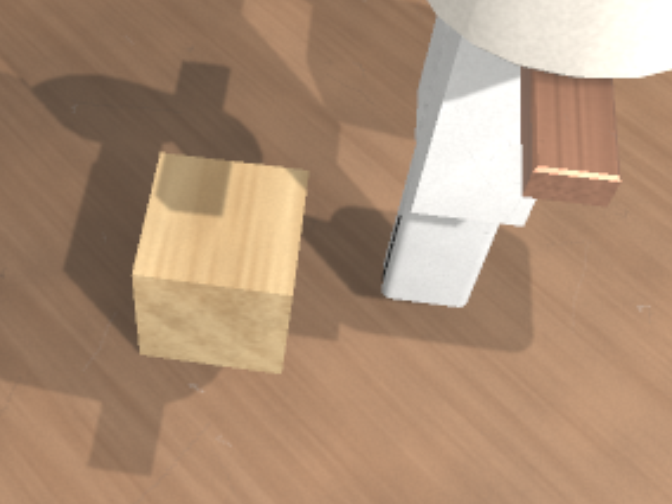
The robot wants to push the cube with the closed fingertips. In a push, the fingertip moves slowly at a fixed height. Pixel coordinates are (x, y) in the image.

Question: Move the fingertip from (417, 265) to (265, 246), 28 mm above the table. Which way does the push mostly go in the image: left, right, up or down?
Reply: left

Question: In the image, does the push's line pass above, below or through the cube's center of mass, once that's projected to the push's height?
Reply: Through it

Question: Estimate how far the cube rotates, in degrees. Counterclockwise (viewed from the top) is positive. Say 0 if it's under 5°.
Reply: 0
